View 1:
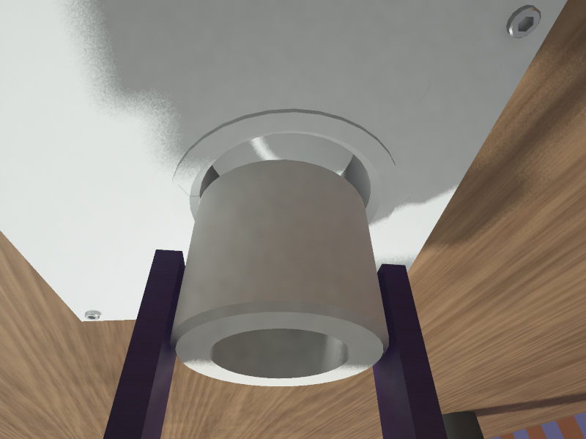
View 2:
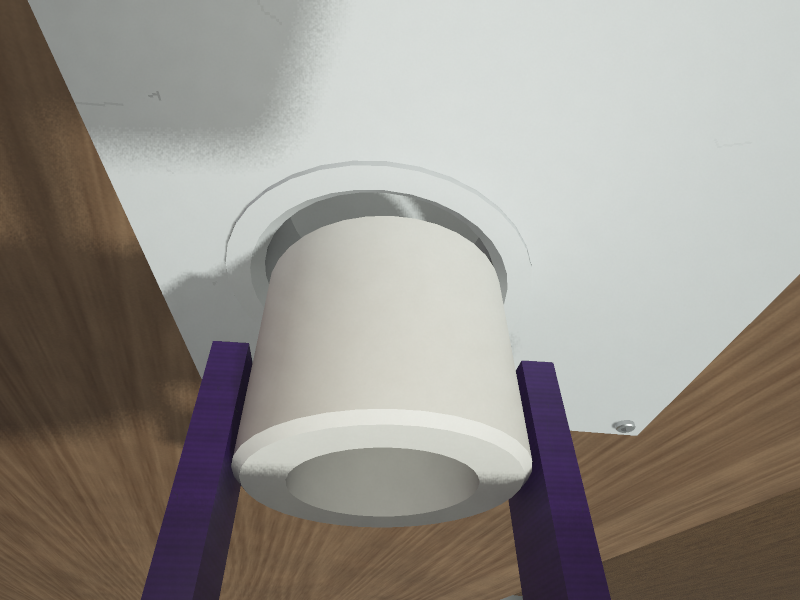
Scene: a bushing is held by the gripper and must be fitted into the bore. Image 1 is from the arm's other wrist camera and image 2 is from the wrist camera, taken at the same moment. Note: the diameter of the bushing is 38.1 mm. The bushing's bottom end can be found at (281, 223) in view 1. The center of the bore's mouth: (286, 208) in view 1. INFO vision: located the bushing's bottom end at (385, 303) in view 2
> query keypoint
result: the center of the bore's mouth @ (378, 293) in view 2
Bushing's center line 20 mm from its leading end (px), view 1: (280, 302)
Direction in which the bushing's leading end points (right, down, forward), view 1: [-0.01, -0.77, 0.63]
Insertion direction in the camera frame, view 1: [-0.07, -0.77, 0.63]
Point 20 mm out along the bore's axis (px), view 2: (368, 394)
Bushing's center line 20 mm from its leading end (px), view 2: (383, 412)
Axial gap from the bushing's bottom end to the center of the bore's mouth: 3.3 mm
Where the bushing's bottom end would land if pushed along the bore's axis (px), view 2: (386, 288)
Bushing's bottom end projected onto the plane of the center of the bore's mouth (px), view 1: (281, 212)
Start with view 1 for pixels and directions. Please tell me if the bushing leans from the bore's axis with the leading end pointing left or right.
Right
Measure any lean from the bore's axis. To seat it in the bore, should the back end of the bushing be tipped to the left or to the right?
right
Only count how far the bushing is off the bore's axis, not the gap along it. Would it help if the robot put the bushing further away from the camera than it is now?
No
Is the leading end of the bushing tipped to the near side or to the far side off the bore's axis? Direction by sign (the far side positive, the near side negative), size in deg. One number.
0
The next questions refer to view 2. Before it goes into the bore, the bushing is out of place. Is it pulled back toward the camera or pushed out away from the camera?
Pulled back
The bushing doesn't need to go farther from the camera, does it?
Yes, it does.
